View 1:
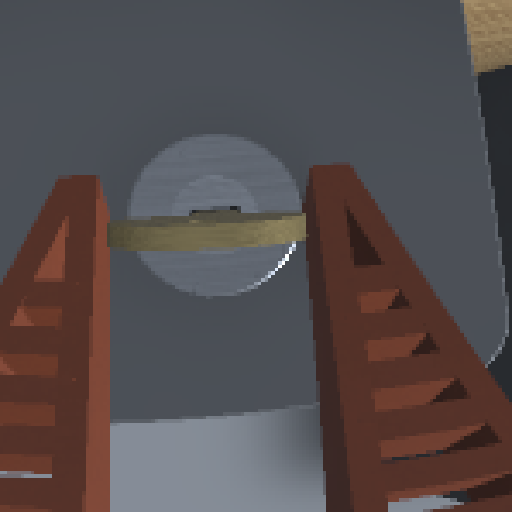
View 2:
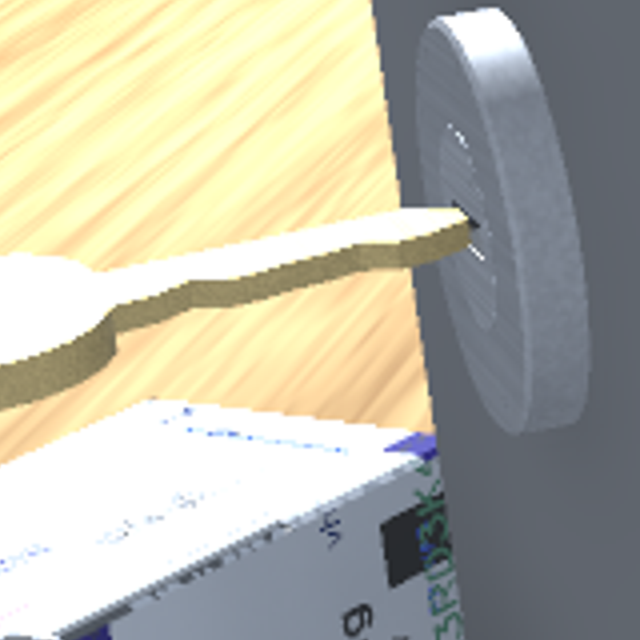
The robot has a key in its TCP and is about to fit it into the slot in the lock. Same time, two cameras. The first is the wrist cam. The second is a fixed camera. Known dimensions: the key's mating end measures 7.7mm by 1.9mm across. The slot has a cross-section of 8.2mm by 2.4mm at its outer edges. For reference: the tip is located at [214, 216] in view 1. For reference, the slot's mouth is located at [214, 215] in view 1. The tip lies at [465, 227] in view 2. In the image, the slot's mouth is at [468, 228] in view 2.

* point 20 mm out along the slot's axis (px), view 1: [216, 223]
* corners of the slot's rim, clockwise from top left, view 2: [451, 198], [479, 224], [485, 260], [456, 232]
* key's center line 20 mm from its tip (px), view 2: [170, 290]
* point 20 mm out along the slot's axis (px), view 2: [171, 286]
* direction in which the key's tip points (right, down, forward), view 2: [0.96, -0.21, 0.20]
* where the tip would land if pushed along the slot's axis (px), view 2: [468, 227]
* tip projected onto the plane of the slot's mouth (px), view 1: [214, 216]

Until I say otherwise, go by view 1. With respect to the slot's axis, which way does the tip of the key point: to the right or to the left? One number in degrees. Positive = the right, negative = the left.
2.1

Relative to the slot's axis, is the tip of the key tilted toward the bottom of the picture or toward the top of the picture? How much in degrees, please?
0.3° down

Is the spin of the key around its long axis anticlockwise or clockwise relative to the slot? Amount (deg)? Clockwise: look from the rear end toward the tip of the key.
2.7° clockwise
